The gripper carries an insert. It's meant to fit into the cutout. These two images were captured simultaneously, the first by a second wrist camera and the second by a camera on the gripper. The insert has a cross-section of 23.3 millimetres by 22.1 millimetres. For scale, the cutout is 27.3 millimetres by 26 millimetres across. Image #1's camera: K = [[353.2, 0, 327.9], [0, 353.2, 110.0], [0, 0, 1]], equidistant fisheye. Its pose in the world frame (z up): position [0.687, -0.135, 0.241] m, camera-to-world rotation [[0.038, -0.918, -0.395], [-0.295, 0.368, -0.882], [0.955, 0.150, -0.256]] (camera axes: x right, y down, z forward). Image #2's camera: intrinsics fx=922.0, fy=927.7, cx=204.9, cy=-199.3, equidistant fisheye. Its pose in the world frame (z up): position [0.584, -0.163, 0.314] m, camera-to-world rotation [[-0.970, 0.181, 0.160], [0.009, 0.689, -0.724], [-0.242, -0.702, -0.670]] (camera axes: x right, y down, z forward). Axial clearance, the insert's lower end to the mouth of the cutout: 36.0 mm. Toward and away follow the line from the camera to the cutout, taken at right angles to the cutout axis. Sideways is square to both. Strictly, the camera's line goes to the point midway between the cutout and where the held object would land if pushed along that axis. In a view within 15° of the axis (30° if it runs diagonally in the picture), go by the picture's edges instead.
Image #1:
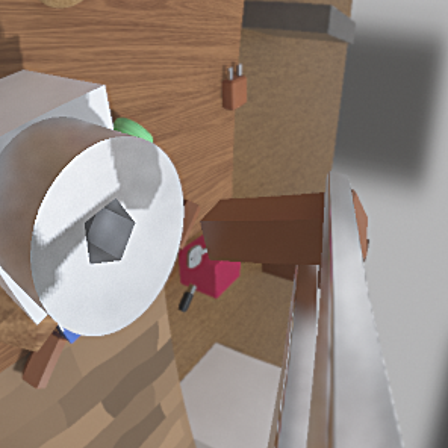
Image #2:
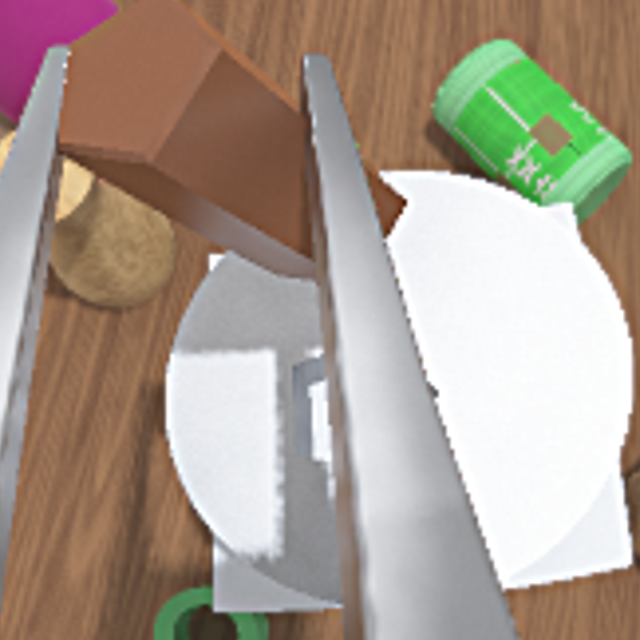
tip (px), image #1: [219, 231]
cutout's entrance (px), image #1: [109, 234]
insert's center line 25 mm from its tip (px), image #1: [277, 232]
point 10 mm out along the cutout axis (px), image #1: [127, 243]
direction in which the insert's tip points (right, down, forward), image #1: [-0.92, 0.17, 0.34]
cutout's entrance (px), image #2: [358, 403]
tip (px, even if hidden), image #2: [336, 221]
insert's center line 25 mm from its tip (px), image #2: [252, 165]
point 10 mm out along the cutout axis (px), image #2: [353, 395]
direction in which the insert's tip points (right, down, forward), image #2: [0.54, 0.63, 0.56]
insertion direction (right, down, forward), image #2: [0.24, 0.70, 0.67]
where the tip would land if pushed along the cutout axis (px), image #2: [359, 283]
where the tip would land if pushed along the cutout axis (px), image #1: [148, 205]
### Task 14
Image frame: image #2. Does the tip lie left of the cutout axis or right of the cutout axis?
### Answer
right
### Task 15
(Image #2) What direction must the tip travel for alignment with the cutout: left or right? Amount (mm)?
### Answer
1.6 mm left
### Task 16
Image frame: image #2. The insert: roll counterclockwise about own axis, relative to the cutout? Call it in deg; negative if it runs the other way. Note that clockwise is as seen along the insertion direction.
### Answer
-2
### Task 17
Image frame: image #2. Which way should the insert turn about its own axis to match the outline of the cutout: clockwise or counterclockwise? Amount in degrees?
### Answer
2 deg counterclockwise
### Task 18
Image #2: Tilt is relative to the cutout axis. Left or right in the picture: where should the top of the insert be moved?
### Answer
Right
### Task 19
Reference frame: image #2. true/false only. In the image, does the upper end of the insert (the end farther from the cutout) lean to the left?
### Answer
true
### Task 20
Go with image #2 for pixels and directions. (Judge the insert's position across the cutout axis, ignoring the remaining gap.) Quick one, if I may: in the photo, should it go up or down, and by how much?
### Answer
Down, 23.1 mm
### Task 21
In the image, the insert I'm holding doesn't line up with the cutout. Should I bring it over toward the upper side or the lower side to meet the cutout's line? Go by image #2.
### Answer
lower
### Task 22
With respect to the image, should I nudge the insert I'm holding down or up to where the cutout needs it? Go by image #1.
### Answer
down
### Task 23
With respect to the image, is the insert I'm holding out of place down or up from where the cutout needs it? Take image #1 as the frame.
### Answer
up
